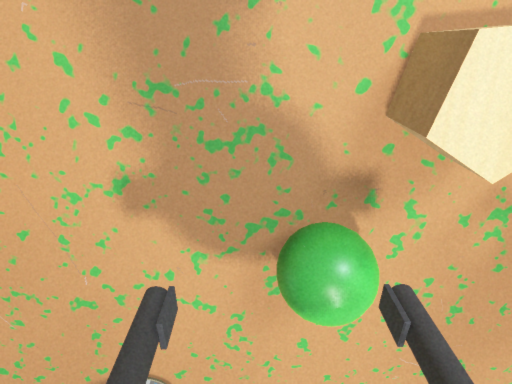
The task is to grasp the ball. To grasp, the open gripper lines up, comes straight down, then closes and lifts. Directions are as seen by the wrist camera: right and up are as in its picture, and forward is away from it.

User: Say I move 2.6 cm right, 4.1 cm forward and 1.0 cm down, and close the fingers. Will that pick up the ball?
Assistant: Yes.
